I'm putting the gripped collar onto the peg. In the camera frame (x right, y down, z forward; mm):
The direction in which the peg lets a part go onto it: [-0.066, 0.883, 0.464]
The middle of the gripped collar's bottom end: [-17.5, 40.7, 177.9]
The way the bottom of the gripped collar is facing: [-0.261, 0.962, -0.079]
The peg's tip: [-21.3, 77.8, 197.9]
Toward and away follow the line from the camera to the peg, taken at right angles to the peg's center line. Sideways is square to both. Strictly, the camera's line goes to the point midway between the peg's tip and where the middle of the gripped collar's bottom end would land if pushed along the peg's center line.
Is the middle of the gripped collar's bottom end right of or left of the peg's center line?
right
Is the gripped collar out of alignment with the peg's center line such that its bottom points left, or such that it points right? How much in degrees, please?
left, 14 deg
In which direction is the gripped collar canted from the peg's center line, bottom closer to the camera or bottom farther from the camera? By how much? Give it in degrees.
closer, 31 deg
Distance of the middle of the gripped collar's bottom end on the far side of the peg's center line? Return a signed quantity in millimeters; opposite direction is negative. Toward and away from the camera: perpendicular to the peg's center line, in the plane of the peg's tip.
-0.5
